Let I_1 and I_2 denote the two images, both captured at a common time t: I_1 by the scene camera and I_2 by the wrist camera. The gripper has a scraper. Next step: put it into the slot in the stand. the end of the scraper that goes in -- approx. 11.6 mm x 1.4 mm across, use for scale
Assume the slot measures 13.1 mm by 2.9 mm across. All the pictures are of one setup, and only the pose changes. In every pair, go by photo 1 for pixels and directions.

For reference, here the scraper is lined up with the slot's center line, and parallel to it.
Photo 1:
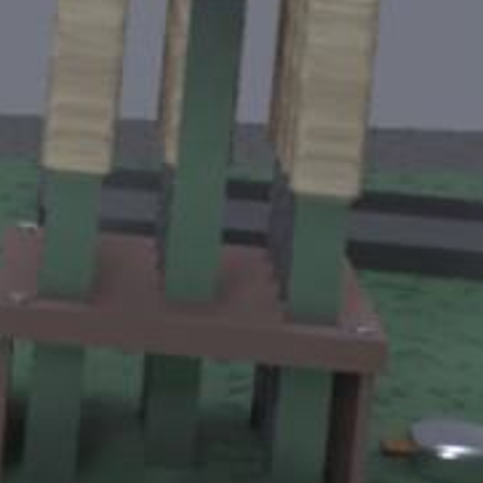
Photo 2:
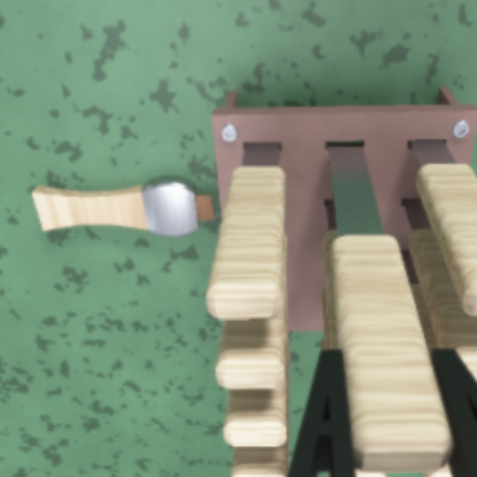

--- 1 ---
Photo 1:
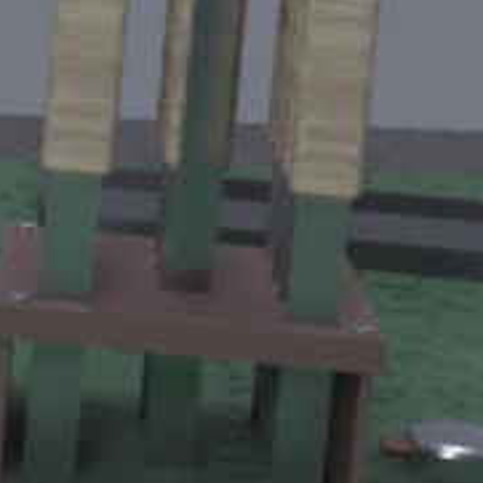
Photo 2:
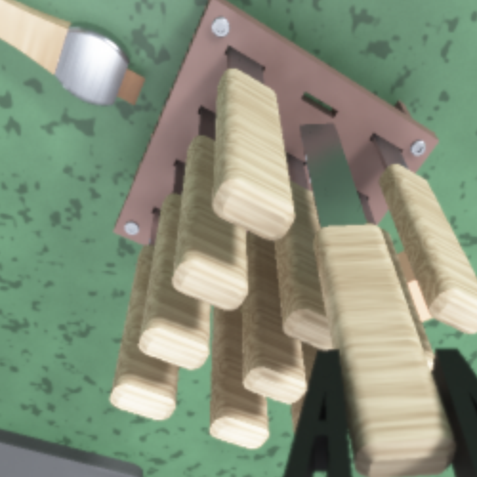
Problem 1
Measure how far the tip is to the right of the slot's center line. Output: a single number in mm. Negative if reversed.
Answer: -0.3
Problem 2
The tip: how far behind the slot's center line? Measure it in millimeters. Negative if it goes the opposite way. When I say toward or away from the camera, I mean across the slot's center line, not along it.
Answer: +3.6
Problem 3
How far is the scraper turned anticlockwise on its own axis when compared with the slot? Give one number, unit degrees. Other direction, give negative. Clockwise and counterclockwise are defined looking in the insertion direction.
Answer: +31
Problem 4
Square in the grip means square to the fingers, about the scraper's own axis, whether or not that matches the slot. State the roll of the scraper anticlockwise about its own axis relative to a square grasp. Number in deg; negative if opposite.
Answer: 0
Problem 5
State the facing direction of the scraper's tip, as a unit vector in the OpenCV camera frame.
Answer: [-0.09, 1.00, 0.03]
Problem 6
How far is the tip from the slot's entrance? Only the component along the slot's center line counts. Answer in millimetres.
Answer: 8.7 mm

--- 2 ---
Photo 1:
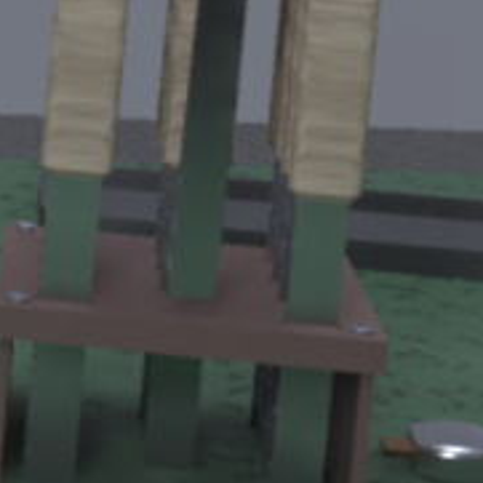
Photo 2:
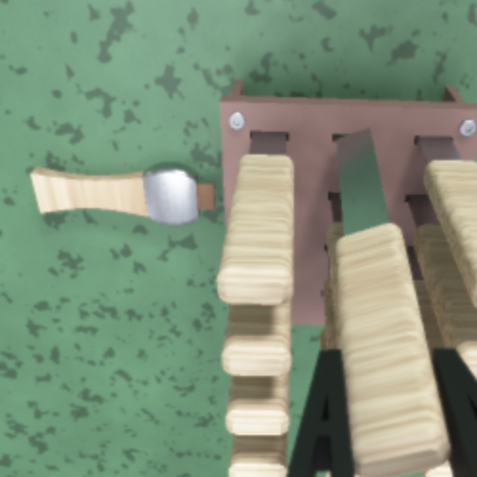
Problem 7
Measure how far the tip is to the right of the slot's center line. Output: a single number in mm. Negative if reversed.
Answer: +0.1
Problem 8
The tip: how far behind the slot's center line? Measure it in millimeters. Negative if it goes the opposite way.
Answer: -2.6
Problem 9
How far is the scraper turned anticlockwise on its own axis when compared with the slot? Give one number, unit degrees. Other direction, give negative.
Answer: +21
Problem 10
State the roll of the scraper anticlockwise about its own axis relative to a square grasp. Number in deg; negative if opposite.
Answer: +19
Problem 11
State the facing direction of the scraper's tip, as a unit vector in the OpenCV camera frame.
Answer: [-0.11, 0.99, 0.00]
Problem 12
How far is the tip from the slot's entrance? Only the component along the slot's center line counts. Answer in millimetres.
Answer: 3.9 mm

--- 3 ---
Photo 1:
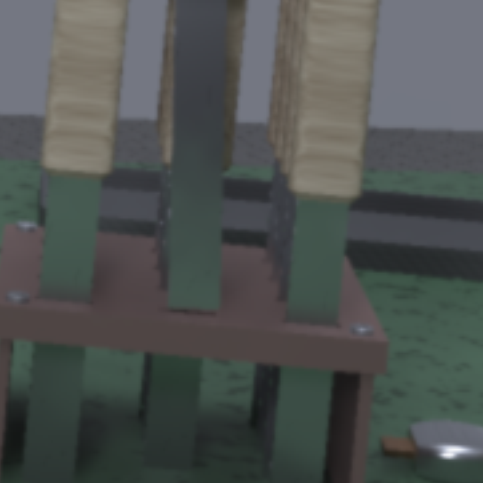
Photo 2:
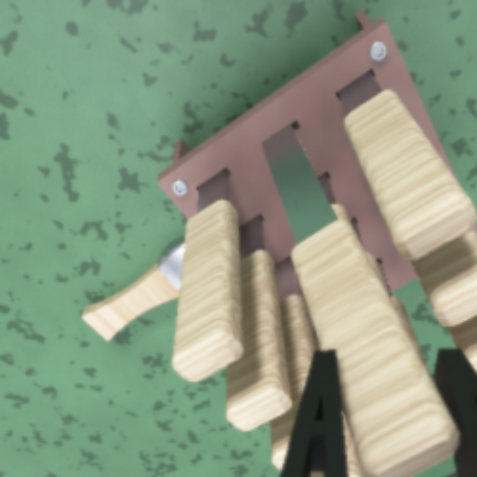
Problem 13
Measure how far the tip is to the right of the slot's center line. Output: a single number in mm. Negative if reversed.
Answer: +1.3
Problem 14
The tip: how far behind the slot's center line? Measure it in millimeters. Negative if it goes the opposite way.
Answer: -1.2
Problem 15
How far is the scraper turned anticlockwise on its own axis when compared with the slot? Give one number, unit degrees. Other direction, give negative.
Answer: -1
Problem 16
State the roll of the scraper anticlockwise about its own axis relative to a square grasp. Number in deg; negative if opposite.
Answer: +30
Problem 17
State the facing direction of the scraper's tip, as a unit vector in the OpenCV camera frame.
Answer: [-0.02, 1.00, -0.04]
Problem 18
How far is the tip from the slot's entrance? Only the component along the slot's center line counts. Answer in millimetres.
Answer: 1.2 mm
